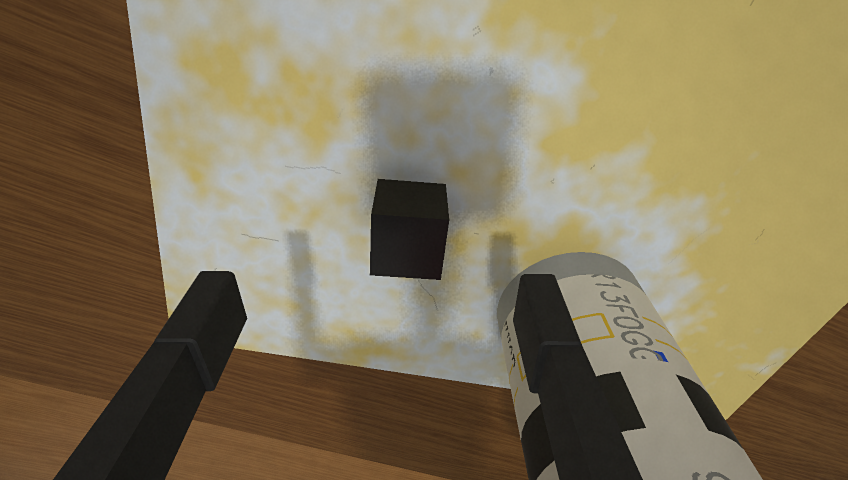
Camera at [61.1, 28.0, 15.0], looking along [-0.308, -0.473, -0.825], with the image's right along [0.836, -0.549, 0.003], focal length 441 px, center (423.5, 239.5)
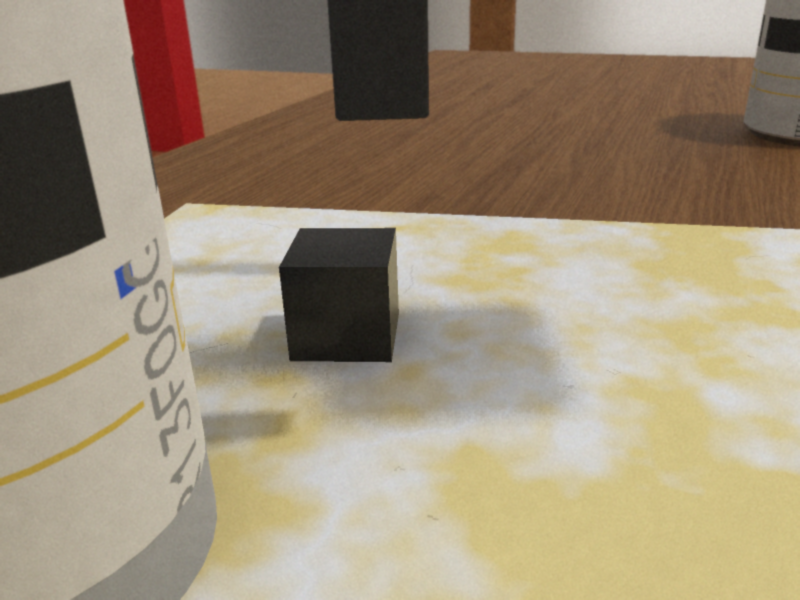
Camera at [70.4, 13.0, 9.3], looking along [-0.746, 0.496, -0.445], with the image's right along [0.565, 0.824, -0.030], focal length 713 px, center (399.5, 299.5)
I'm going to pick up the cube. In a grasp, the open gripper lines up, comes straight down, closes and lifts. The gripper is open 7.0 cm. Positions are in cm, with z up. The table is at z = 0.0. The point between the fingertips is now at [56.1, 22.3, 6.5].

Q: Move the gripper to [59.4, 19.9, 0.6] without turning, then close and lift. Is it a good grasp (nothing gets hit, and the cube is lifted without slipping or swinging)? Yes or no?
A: No

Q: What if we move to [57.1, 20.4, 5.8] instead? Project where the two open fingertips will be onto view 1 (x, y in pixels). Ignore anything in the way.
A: [325, 307] and [573, 309]

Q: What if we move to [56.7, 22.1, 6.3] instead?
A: [268, 285] and [540, 287]
